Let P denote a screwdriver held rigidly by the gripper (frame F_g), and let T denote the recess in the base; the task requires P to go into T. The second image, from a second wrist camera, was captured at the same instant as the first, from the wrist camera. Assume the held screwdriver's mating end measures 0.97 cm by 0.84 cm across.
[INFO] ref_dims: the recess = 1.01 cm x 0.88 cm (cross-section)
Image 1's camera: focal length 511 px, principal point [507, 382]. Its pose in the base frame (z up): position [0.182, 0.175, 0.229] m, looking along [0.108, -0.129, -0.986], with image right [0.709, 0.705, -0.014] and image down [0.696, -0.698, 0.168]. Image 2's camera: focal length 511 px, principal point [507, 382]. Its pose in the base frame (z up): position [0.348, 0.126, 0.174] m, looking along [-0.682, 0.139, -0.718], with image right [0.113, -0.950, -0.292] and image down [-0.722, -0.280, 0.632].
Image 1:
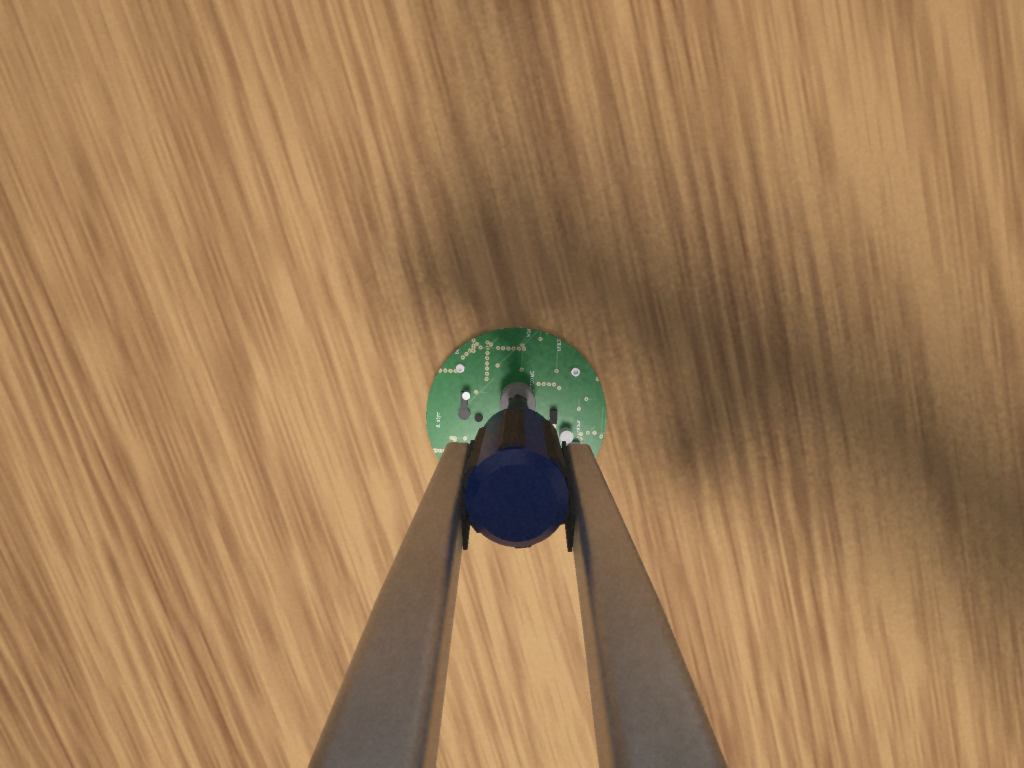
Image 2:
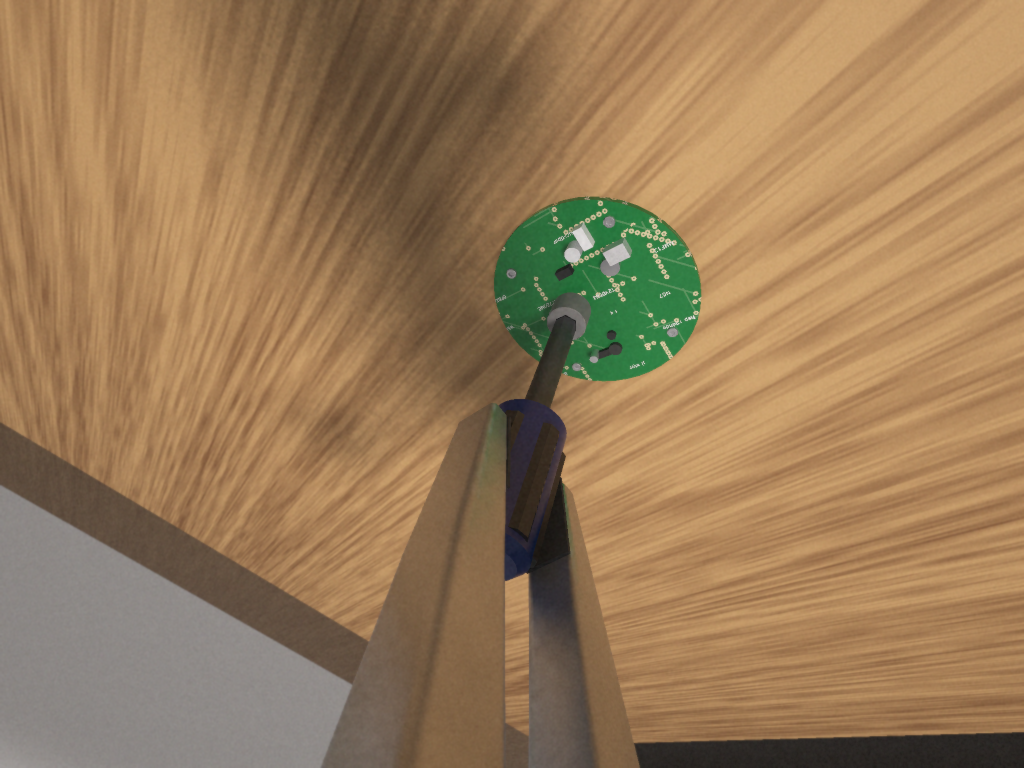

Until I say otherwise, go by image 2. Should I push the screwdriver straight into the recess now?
Yes. It's lined up and straight, so guide it straight in.
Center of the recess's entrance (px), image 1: [517, 404]
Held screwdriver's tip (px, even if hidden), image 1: [518, 404]
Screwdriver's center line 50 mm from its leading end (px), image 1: [517, 433]
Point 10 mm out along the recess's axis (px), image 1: [517, 409]
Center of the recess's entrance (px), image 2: [566, 324]
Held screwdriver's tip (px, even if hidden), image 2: [565, 324]
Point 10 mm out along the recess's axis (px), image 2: [560, 338]
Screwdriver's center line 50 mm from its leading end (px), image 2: [538, 401]
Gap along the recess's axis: 0.2 mm
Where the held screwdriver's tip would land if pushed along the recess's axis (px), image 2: [566, 324]
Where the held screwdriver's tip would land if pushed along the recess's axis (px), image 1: [518, 404]
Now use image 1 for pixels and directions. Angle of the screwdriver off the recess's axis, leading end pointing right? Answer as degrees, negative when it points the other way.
0
